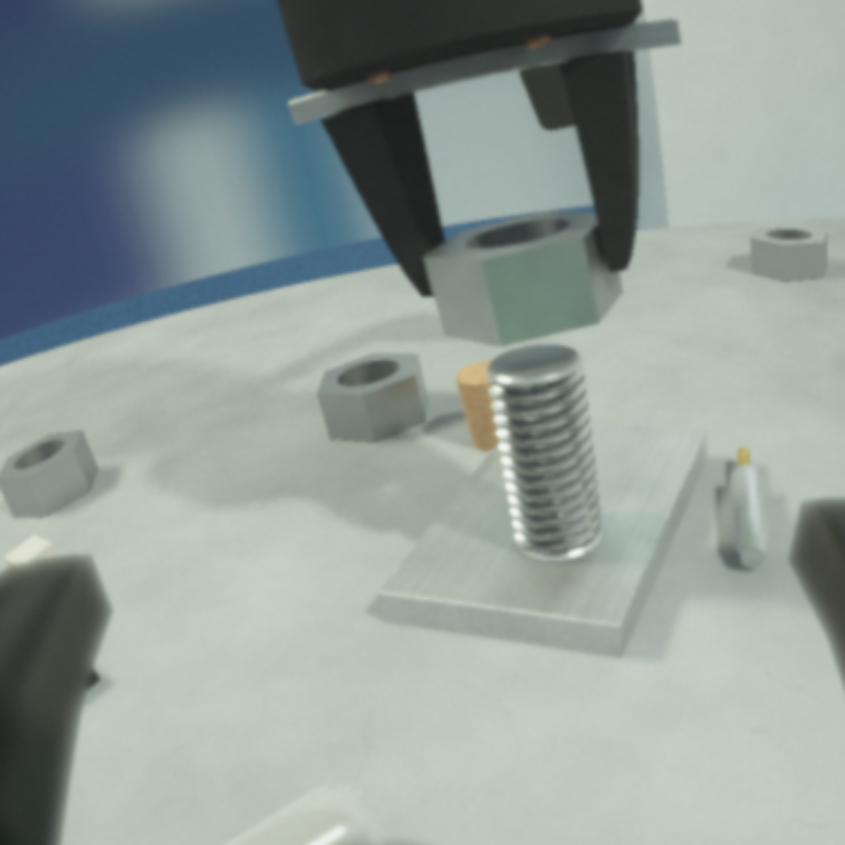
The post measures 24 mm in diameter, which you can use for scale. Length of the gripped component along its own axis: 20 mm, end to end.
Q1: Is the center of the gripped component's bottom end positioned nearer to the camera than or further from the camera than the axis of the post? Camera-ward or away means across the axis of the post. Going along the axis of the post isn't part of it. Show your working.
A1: Leading end at [534, 313], post at [533, 360]
Gap along the axis ≈ 9.7 mm
Pushed straight on, it lands at [540, 350]
Its miss has a component of 9.4 px further from the camera
Scale that way ≈ 1.48 px/mm
Offset = 9.4 / 1.48 = 6.4 mm
So: Further
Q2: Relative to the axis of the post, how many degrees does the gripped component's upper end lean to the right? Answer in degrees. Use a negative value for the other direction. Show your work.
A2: Leading end at [534, 313]
20 mm back along its center line: [517, 234]
If it were straight, that would be at [522, 234]
The difference has a component of 5.4 px to the left
At about 4.36 px/mm, that's 5.4 / 4.36 = 1.2 mm
Its upper end leans asin(1.2 / 20) = 3° that way, so its leading end points to the right
So: -3
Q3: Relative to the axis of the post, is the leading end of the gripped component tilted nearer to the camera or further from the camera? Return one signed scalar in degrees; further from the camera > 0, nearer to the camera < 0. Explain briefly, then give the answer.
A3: If it were straight, the gripped component would be seen about 72° from end-on
It's seen about 73° from end-on
Its upper end leans 73 - 72 = 1° further from the camera, so its leading end points nearer to the camera
So: -1
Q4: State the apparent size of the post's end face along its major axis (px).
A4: 92 px
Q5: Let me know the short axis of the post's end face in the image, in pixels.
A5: 33 px
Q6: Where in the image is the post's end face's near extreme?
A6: [536, 377]
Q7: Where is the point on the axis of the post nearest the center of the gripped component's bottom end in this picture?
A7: [527, 323]
